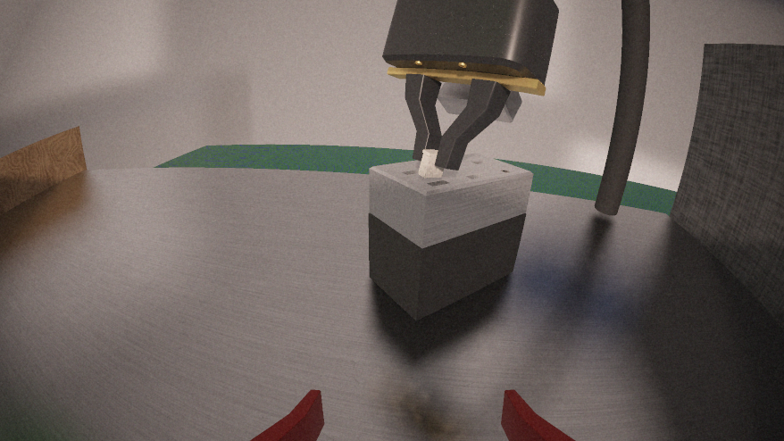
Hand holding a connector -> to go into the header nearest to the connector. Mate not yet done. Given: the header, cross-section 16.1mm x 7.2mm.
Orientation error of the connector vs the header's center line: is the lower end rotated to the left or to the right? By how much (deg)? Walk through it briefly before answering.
Lower end at [429, 175]
10 mm back along its center line: [433, 162]
If it were straight, that would be at [430, 161]
The difference has a component of 2.8 px to the right
At about 1.52 px/mm, that's 2.8 / 1.52 = 1.8 mm
Its top leans asin(1.8 / 10) = 10° that way, so its lower end points to the left
So: 10° left
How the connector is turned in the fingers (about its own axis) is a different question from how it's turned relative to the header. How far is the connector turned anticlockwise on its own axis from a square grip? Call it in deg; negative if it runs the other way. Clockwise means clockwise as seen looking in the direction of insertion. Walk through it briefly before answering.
Across its lower end, its midline runs from [420, 176] to [438, 175]
Square in the fingers, that would run from [422, 177] to [437, 175]
So it's rolled about 9° clockwise
So: -9
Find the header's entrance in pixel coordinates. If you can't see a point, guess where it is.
[438, 183]
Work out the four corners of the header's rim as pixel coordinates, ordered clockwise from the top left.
[426, 183], [443, 180], [450, 183], [433, 186]
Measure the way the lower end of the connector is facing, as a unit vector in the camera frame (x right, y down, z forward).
[-0.24, 0.84, 0.49]
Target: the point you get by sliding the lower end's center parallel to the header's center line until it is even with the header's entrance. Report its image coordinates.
[429, 185]
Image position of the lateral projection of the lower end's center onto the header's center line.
[439, 173]
